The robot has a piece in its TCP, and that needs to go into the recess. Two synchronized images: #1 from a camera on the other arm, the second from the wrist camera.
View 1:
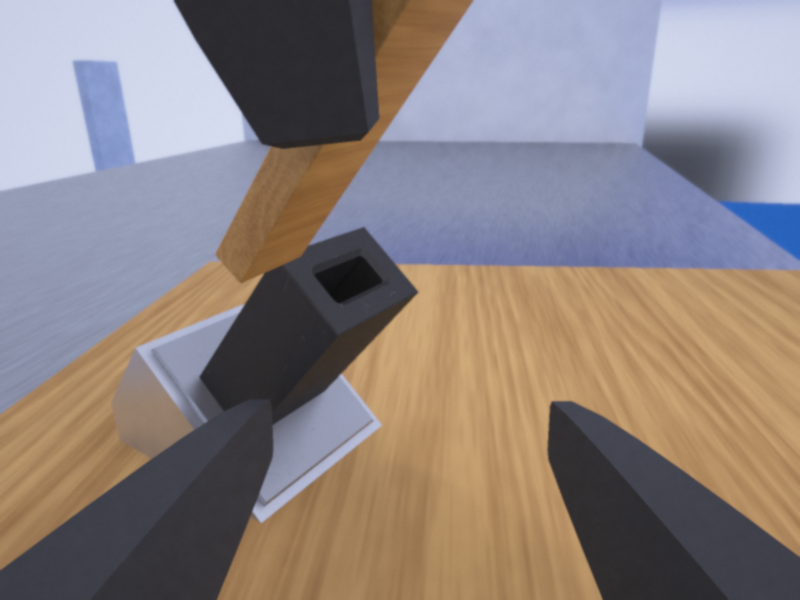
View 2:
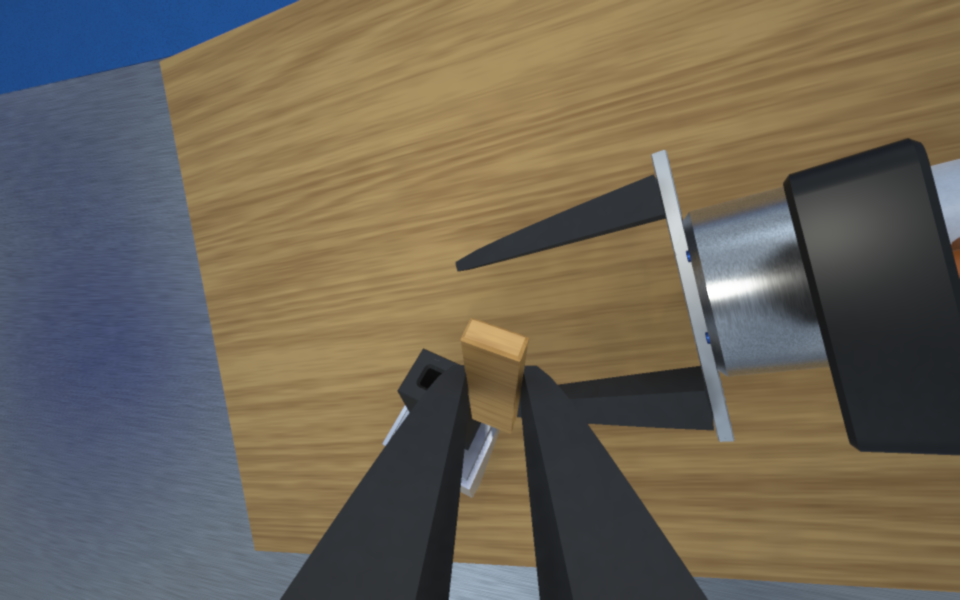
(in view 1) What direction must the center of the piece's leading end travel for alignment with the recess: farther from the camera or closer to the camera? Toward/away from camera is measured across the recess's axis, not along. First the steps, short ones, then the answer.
View 1: leading end at (258, 257), recess at (352, 275)
View 2: leading end at (494, 418), recess at (441, 382)
Let g be the gap along the axis, d the offset away from view 1's camera, and s the offset to the right in view 1
s ≈ -18.8 mm
In view 1 it looks -8.9 mm out along the axis: 0.77 g + 0.64 d + 0.06 s = -8.9
In view 2 it looks 16.9 mm across the axis (right is positive): -0.94 d + 0.35 s = 16.9
Solving: g = 10.7 mm, d = -25.0 mm
=> Farther
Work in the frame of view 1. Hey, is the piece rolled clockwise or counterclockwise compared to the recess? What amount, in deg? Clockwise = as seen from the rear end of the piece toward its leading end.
4° counterclockwise
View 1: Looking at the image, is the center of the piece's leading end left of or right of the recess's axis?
Left
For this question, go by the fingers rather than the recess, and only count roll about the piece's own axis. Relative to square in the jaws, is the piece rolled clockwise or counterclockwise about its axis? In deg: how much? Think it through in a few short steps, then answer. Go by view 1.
Across its leading end, its midline runs from (248, 245) to (269, 269)
Square in the fingers, that would run from (244, 248) to (272, 267)
So it's rolled about 21° clockwise
=> 21° clockwise
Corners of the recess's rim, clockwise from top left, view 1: (315, 270), (364, 251), (387, 278), (339, 301)
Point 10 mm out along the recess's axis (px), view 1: (373, 249)
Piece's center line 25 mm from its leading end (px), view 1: (313, 166)
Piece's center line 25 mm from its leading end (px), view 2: (494, 398)
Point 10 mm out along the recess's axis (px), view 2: (438, 374)
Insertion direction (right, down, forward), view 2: [0.01, 0.55, 0.84]
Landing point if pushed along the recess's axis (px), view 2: (494, 425)
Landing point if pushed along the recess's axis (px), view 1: (239, 289)
